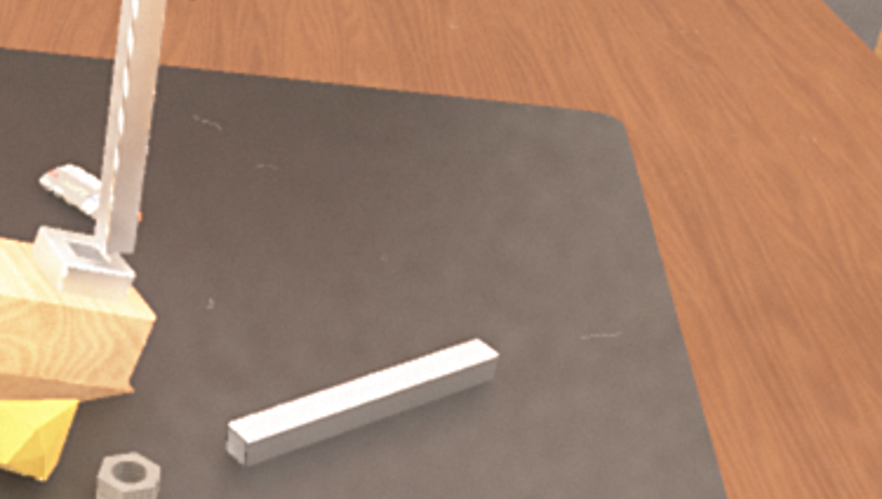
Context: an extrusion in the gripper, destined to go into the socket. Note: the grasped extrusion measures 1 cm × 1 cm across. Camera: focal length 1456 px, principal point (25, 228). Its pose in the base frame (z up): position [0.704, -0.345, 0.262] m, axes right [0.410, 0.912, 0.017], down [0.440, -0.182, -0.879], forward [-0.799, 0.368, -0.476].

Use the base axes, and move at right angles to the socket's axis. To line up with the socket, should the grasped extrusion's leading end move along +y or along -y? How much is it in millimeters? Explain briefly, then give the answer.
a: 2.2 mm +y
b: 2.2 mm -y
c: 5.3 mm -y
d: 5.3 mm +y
Move right ≈ -7.0 mm, along [0.59, 0.75, -0.29]
Move to the far side ≈ -0.1 mm, along [-0.81, 0.56, -0.17]
y: -7.0 × 0.75 + -0.1 × 0.56 = -5.3 mm
=> c
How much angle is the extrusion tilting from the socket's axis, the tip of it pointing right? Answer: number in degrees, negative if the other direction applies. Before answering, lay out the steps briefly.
Tip at (113, 245)
50 mm back along its center line: (132, 94)
If it were straight, that would be at (174, 99)
The difference has a component of 40.2 px left
At about 3.38 px/mm, that's 40.2 / 3.38 = 11.9 mm
Its tail end leans asin(11.9 / 50) = 14° that way, so its tip points right
=> 14
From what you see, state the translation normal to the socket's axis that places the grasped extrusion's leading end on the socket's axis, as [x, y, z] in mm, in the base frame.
[-4.0, -5.3, 2.0]
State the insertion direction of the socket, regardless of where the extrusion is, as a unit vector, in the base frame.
[-0.03, -0.34, -0.94]
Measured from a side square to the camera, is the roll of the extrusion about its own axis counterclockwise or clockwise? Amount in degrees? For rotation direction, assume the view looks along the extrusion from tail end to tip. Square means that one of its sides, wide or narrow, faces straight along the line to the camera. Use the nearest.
Hard to tell from this view: somewhere between 1° counterclockwise and 36° counterclockwise. A closer look or another angle would help.
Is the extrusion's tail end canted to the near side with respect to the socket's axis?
yes
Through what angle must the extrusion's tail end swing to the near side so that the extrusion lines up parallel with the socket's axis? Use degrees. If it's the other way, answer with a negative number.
-7
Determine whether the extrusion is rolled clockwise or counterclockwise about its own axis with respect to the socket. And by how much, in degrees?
Unclear from this view: probably between 11° clockwise and 23° counterclockwise. A closer look or another angle would help.
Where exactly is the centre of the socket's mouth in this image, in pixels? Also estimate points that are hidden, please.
(87, 250)
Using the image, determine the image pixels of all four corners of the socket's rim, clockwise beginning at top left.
(64, 238), (97, 244), (111, 262), (77, 256)
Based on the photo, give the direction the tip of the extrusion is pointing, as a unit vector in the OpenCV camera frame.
[-0.08, 0.90, 0.44]
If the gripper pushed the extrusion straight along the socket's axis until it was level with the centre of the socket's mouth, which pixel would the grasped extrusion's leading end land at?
(108, 258)
